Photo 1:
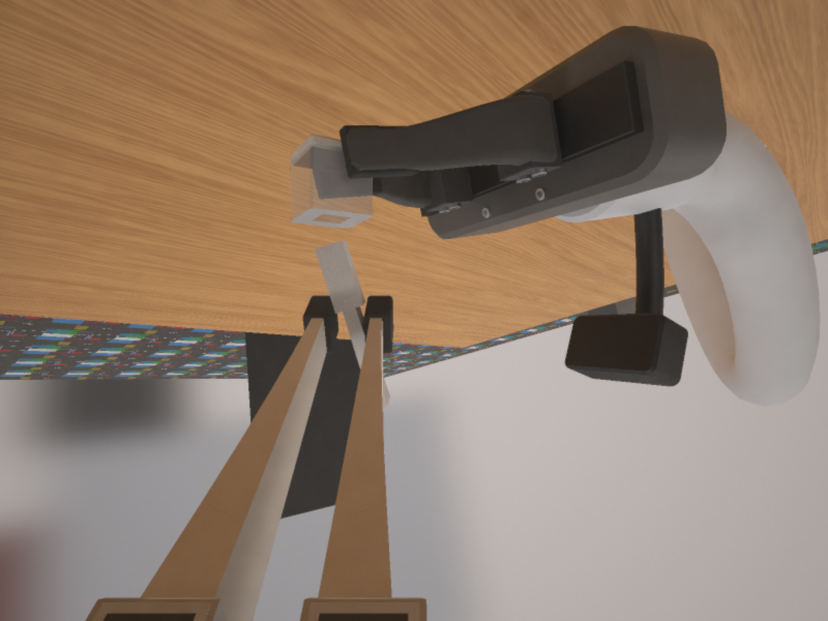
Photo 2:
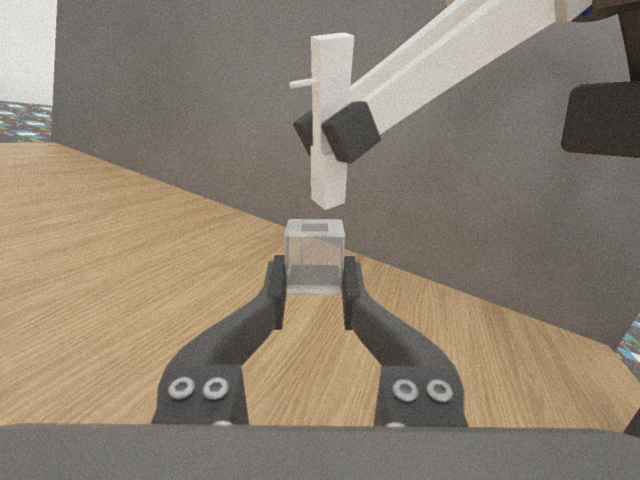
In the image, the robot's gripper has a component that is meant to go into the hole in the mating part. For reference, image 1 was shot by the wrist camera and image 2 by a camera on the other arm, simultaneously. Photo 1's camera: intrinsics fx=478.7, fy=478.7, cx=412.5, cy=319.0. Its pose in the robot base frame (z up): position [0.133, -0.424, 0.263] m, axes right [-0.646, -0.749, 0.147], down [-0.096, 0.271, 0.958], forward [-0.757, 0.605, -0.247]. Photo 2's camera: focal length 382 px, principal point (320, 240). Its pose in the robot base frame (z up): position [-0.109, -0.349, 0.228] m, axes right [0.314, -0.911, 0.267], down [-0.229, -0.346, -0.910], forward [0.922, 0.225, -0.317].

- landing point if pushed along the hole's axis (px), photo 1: (330, 215)
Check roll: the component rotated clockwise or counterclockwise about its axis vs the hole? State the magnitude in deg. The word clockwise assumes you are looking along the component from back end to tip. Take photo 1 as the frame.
counterclockwise, 33°
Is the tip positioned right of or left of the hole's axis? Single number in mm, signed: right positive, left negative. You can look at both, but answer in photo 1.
0
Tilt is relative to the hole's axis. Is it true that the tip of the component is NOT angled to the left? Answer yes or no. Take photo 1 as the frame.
no
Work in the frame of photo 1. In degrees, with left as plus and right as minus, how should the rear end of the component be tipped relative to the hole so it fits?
+17°
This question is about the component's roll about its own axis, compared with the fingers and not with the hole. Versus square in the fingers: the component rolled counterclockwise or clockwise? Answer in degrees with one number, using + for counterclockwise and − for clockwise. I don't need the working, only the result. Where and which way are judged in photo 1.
1
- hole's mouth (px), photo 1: (331, 219)
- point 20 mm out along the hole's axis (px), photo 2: (315, 176)
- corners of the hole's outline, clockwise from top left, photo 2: (302, 223), (327, 223), (328, 231), (301, 231)
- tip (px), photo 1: (330, 244)
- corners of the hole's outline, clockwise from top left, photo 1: (311, 220), (322, 214), (351, 217), (339, 223)
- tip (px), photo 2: (327, 201)
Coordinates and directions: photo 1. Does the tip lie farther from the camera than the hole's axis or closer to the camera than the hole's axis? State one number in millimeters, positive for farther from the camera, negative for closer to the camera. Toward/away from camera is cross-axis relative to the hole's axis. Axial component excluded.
-5
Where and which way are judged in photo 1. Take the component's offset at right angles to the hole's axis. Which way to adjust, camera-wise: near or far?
Far.
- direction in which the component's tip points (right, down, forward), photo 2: [-0.01, 0.79, 0.62]
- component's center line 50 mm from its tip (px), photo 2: (331, 63)
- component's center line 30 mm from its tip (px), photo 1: (358, 329)
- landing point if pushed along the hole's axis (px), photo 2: (327, 225)
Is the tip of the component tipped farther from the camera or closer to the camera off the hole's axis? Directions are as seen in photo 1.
closer
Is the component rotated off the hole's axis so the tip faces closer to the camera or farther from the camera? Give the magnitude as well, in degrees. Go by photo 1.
closer, 7°
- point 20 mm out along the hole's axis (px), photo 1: (331, 276)
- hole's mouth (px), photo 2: (314, 227)
